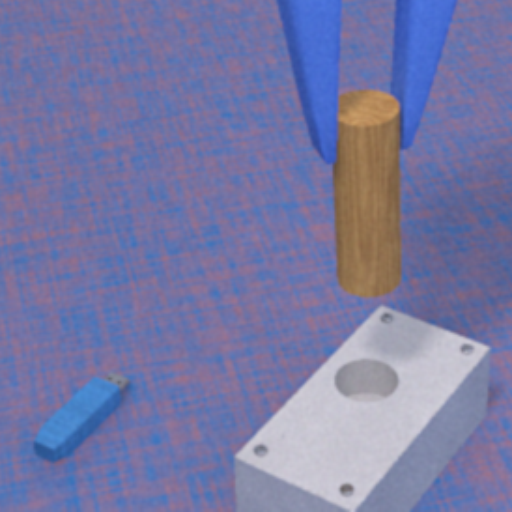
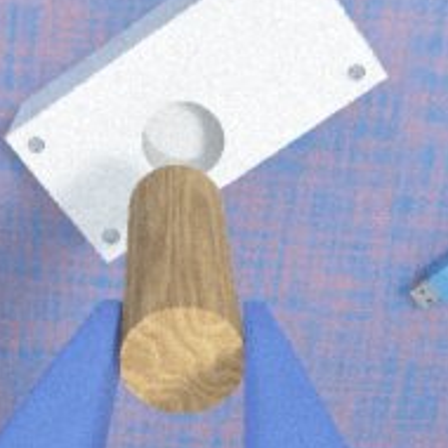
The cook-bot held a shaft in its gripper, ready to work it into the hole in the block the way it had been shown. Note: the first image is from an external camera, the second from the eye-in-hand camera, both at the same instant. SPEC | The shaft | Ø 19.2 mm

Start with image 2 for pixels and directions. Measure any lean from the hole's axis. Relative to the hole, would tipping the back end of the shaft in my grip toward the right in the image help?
No
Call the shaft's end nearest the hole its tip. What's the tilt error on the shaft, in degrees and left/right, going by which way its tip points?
1.9° left
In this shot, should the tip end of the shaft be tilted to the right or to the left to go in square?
It should be tilted to the right.
